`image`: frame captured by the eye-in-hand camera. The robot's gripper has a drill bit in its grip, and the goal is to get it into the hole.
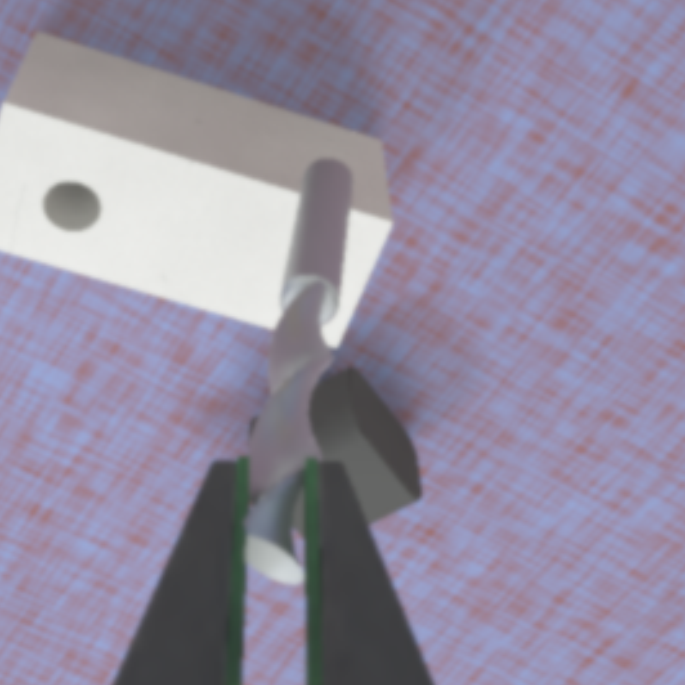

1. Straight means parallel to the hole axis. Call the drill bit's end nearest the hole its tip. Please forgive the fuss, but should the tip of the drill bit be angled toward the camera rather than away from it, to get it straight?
Yes
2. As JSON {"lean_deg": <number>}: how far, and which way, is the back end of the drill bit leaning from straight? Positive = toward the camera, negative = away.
{"lean_deg": 3.2}
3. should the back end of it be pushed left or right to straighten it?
right
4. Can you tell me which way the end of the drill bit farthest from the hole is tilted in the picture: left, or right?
Left
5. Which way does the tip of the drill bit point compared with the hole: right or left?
Right
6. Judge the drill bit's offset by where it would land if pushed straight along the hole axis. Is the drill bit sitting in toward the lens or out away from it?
in
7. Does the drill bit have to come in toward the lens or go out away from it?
out
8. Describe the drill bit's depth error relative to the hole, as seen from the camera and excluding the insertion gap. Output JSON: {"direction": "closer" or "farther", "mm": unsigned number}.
{"direction": "closer", "mm": 12.8}
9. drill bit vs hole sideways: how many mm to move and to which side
40.3 mm, left
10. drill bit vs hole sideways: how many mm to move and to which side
40.3 mm, left
